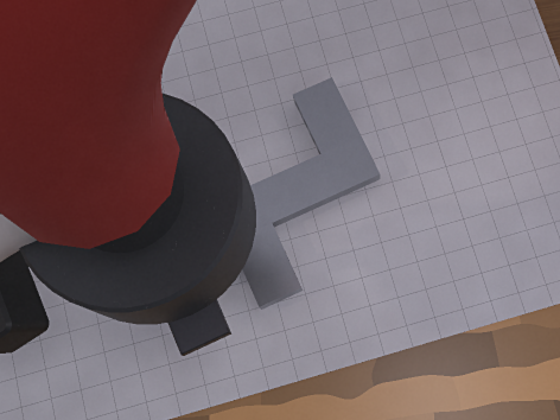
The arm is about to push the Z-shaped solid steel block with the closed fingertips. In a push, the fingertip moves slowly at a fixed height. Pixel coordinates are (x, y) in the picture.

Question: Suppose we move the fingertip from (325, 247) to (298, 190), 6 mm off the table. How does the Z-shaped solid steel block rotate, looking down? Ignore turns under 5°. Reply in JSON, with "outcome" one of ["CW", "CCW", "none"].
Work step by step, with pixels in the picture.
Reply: In the picture, it goes mostly up.
The center of mass is at (297, 190).
The push's line passes through the center of mass.
Pushing up, through the center of mass, slides it with almost no turn.
Answer: {"outcome": "none"}
